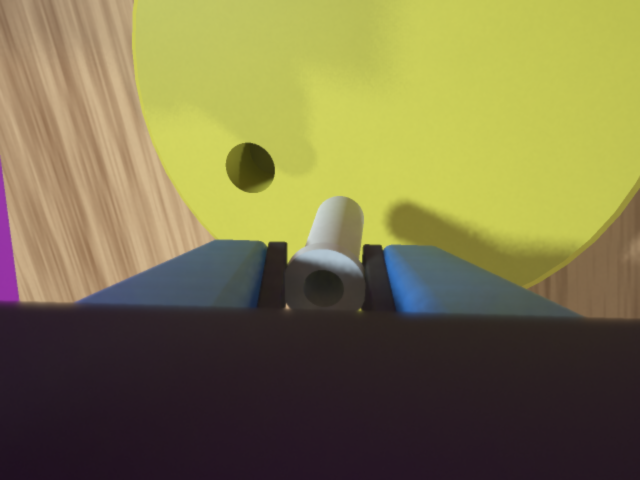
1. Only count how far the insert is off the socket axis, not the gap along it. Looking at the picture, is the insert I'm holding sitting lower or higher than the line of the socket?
lower

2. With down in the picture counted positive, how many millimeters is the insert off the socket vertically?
3 mm

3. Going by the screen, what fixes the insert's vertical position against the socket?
Bring it higher

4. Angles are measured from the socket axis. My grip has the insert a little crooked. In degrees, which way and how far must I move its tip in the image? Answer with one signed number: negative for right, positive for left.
-7.7°

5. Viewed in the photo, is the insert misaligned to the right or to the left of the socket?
Right

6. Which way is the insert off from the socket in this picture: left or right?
right
